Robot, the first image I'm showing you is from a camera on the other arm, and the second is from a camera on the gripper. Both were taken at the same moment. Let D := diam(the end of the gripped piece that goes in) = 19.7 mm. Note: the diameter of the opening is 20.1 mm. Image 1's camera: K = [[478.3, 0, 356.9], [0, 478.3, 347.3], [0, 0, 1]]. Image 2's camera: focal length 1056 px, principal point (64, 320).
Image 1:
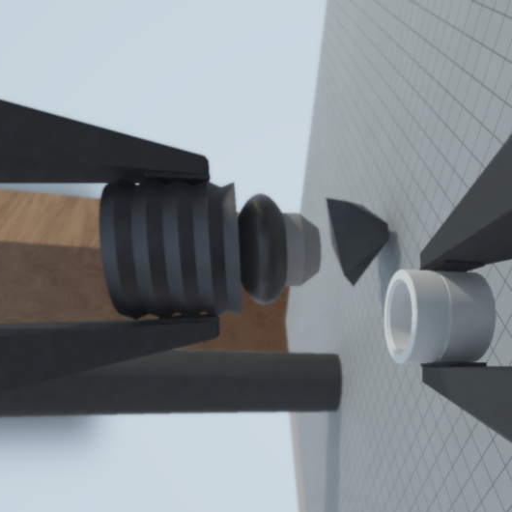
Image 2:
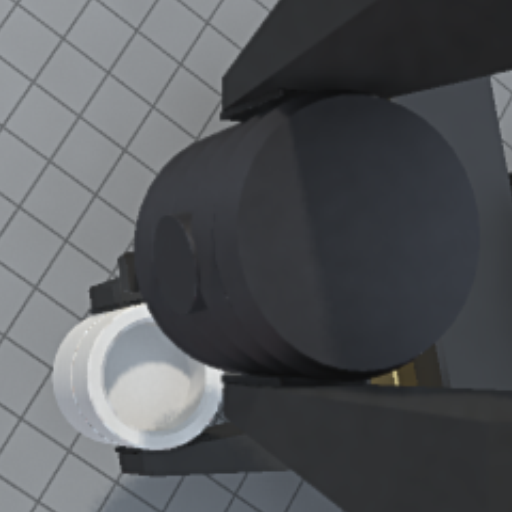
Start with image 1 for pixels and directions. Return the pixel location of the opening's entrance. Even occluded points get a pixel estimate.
(398, 316)
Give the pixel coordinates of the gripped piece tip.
(317, 249)
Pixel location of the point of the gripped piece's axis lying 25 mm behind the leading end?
(223, 250)
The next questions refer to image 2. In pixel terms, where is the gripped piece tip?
(188, 262)
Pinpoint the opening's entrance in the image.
(157, 376)
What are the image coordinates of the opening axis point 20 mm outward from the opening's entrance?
(202, 374)
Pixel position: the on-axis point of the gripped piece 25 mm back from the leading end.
(260, 250)
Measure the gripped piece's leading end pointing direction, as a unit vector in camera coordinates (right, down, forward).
[-0.28, 0.02, 0.96]
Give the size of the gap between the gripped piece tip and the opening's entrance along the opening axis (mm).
23.4
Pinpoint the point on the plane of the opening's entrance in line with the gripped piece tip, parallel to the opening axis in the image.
(138, 277)
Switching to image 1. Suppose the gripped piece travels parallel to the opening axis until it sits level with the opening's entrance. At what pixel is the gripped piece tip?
(396, 253)
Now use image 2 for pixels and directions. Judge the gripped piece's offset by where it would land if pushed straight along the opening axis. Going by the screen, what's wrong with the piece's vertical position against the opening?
It's high
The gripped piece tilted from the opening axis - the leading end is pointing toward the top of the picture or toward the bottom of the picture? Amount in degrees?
3° up
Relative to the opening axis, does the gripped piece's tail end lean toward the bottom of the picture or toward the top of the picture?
down
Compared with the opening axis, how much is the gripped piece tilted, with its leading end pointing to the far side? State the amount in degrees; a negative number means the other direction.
0
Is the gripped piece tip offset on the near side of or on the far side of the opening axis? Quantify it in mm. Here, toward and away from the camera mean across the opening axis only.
0.7 mm to the near side
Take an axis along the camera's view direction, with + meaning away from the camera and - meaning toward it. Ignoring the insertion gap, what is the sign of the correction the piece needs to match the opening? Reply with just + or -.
+
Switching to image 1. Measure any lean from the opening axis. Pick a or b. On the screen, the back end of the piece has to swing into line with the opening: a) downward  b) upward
b
